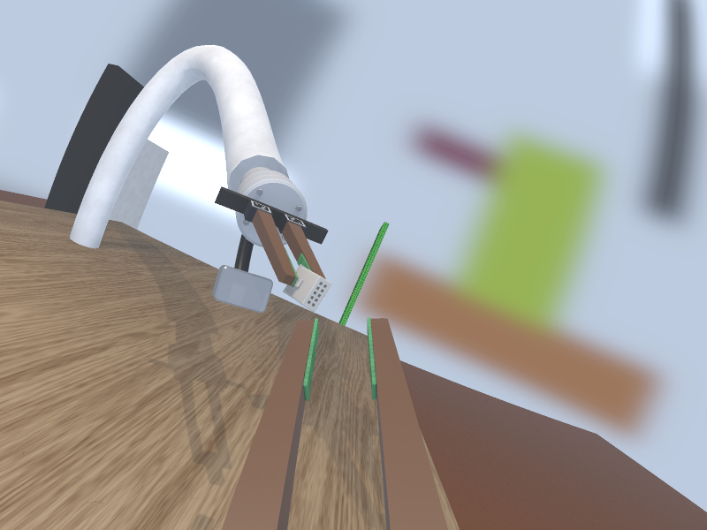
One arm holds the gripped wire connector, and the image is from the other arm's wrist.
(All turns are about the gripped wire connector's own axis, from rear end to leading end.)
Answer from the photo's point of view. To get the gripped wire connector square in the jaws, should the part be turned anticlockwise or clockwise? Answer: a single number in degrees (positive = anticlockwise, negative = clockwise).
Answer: 13

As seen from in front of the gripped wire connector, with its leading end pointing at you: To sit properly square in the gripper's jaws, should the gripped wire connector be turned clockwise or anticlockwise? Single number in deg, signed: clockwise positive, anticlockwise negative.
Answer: -13

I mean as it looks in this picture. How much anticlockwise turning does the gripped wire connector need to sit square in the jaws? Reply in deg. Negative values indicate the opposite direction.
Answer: 13

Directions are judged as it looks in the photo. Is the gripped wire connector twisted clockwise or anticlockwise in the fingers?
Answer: Clockwise
